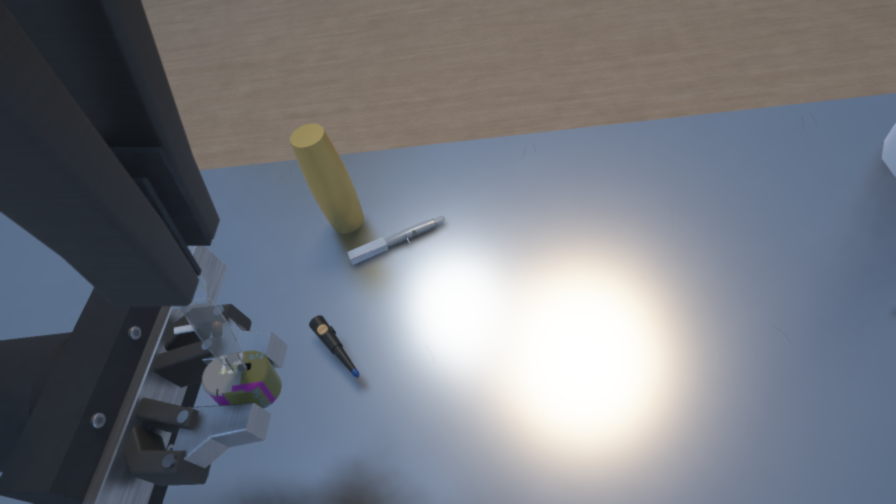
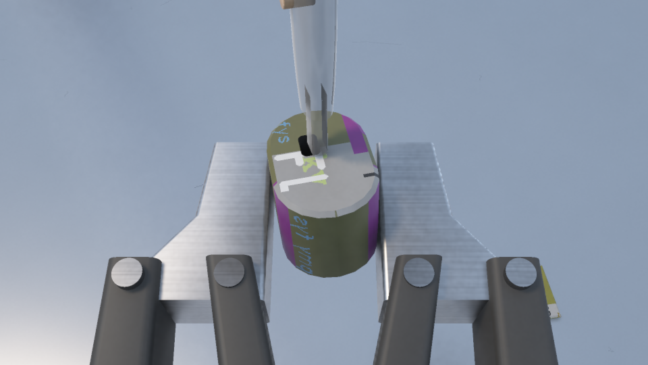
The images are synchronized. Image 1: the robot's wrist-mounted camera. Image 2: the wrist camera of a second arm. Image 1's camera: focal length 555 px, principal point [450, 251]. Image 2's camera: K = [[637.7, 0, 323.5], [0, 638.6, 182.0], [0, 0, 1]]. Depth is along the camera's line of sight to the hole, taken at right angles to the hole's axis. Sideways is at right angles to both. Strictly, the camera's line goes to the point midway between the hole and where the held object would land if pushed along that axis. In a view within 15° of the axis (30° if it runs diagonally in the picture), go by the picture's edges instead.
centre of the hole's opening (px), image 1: [244, 367]
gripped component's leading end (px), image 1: [240, 370]
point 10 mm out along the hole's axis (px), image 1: [234, 353]
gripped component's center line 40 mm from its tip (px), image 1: [202, 314]
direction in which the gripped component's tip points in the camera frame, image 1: [-0.03, 0.59, 0.81]
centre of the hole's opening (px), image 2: [309, 145]
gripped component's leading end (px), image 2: [317, 147]
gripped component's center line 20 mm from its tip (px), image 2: [314, 36]
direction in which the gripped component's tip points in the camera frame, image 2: [0.02, 0.73, 0.68]
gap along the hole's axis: 0.3 mm
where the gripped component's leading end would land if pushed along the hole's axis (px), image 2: [317, 149]
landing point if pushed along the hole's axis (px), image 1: [240, 370]

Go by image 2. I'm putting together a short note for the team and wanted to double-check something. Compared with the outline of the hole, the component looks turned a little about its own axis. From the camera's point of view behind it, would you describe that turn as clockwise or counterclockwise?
Counterclockwise

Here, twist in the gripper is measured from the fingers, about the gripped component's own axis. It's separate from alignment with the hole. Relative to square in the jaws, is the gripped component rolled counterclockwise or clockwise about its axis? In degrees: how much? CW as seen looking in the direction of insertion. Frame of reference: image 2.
counterclockwise, 13°

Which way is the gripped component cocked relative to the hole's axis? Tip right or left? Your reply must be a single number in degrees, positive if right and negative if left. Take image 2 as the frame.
-2

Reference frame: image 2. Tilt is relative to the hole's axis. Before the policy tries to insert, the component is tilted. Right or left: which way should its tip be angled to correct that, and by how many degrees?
Right, 2 degrees

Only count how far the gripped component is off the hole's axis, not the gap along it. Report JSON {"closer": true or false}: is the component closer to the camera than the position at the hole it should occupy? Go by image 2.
{"closer": true}

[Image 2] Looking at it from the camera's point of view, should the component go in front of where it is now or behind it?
behind

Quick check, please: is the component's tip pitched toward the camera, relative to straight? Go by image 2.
Yes

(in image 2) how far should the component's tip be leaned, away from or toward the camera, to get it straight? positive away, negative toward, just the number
+4°

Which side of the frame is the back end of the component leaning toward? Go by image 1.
Right

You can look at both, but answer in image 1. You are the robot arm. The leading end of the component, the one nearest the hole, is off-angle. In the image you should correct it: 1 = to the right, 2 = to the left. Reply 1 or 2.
1

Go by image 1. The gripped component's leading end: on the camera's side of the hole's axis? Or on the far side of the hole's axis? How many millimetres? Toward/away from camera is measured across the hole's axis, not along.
camera's side, 0.2 mm
